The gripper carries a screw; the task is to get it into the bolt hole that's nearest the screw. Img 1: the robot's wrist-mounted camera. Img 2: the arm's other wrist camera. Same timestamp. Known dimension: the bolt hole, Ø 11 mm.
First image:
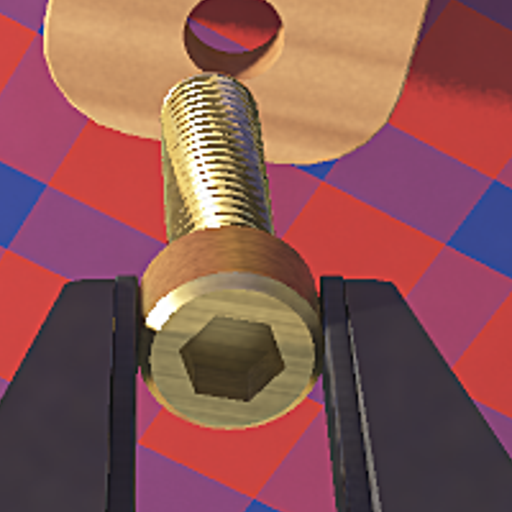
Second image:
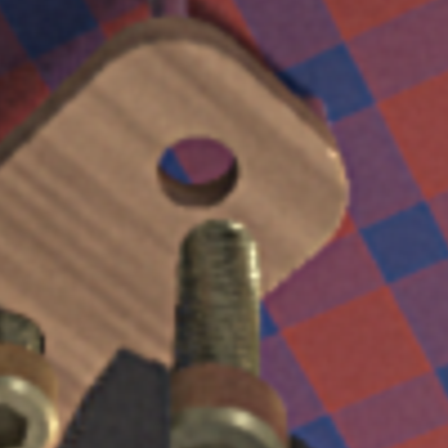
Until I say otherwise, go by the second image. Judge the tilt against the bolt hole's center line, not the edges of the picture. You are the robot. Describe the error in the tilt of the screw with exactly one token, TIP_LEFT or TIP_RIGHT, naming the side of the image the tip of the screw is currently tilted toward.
TIP_RIGHT

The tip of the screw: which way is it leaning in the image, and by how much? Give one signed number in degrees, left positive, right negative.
-4°

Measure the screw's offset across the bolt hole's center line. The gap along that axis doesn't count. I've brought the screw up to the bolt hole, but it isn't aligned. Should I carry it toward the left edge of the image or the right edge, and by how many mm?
The left edge, 1.8 mm

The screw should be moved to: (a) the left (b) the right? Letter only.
a

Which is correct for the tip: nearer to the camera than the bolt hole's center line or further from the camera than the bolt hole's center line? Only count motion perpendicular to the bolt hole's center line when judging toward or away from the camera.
further

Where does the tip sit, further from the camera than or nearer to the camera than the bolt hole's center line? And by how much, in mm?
further, 1.4 mm

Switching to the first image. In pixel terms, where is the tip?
(209, 113)

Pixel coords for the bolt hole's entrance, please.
(233, 36)

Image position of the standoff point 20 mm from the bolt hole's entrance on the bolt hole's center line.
(231, 125)

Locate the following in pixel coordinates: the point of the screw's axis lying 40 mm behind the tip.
(229, 332)

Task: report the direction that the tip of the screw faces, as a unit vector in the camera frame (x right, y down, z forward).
[-0.02, -0.45, 0.89]

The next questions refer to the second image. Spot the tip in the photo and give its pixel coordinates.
(219, 251)

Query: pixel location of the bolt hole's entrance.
(197, 173)

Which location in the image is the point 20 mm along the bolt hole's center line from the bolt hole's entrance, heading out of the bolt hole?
(204, 253)

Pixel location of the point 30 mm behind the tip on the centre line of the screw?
(214, 393)

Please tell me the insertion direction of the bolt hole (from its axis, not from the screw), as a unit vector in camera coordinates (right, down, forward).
[-0.02, -0.53, 0.85]

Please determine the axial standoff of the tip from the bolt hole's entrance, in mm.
17.6 mm

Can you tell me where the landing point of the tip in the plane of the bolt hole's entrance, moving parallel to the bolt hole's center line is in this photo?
(212, 181)

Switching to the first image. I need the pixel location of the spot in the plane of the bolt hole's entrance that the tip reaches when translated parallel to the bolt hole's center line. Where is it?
(212, 35)
